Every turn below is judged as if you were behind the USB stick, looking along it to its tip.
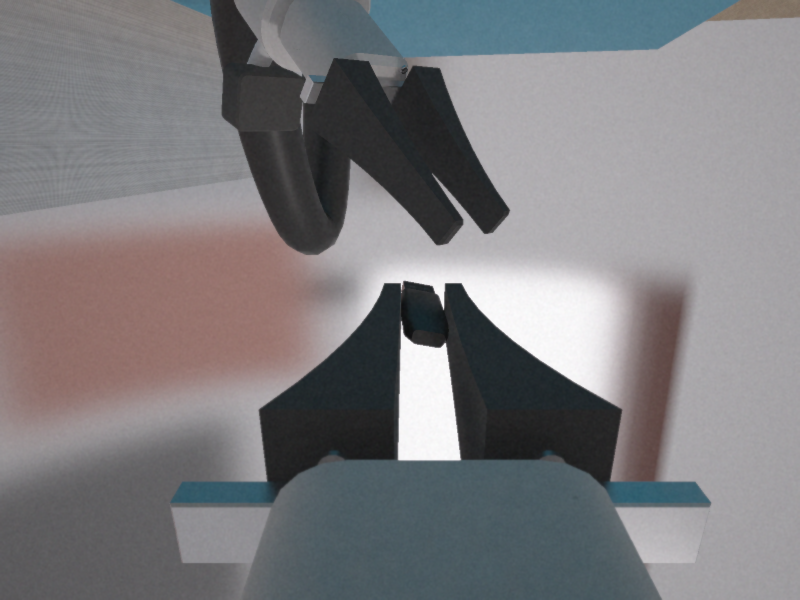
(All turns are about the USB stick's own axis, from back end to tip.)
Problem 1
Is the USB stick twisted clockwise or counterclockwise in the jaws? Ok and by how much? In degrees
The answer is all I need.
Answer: 12.1 degrees clockwise
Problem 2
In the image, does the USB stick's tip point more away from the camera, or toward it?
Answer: away
